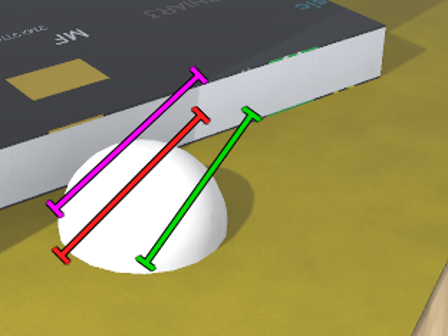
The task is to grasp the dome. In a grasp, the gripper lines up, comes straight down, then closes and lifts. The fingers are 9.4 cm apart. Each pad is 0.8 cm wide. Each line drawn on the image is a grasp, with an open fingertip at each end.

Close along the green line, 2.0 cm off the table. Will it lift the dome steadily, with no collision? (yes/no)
no
